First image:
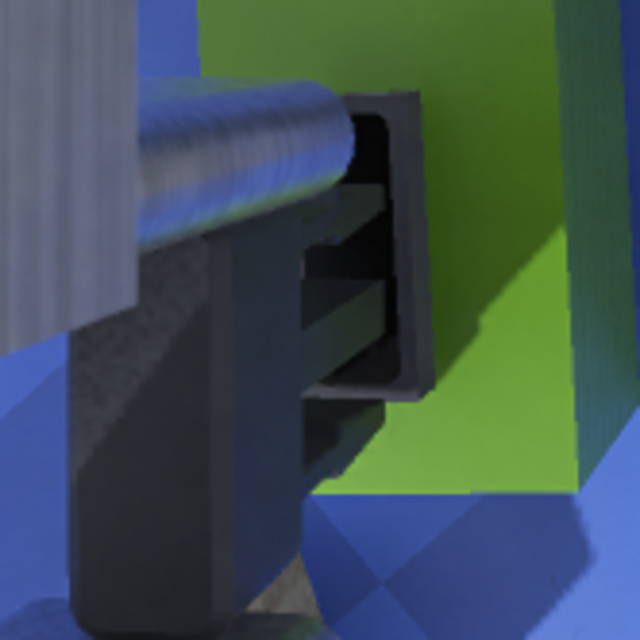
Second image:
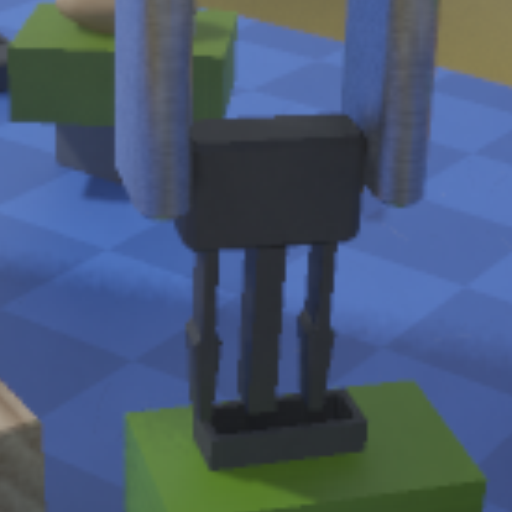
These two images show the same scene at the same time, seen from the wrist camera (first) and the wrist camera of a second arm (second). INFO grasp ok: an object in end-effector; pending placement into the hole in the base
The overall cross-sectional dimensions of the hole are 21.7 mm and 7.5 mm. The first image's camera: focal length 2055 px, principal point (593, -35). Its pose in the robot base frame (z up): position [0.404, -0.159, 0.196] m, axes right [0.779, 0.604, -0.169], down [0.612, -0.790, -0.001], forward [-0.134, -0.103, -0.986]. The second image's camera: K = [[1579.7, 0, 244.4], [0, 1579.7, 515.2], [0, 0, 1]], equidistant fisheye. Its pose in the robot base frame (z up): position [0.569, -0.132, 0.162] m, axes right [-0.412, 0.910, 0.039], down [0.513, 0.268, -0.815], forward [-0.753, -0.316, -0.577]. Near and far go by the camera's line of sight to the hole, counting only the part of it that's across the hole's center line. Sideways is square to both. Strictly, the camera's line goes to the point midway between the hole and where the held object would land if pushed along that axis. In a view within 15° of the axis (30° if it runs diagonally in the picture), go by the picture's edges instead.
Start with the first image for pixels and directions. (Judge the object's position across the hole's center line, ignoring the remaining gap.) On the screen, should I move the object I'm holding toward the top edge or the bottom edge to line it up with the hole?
top

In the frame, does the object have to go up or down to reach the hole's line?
It has to go up in the frame.

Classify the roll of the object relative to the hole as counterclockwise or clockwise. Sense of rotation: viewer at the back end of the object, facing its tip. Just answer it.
Clockwise

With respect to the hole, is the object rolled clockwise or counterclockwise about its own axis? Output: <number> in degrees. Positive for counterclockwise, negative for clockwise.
-2.6

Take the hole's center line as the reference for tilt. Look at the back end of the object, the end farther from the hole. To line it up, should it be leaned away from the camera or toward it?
Away

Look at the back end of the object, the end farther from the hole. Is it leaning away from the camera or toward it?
Toward it

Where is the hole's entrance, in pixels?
(348, 249)

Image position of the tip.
(342, 304)

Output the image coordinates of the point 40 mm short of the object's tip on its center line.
(168, 414)

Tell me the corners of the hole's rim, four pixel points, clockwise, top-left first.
(296, 115), (387, 111), (401, 384), (309, 386)

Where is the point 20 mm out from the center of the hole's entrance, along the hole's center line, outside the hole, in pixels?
(266, 288)

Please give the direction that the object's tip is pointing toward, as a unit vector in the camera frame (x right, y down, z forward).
[0.13, 0.00, 0.99]

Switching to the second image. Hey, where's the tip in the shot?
(255, 402)

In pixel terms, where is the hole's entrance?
(280, 413)

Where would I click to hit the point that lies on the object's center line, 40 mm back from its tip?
(271, 156)

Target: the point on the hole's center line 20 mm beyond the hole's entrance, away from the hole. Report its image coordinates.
(287, 295)

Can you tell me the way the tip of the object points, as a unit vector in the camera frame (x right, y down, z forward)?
[-0.05, 0.79, 0.61]

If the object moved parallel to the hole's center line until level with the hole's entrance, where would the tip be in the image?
(255, 416)

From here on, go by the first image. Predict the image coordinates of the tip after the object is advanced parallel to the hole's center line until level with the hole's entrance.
(351, 299)

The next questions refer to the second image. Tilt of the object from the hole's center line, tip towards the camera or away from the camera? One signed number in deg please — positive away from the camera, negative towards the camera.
2.0

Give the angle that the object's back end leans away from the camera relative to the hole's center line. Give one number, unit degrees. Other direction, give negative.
-2.0
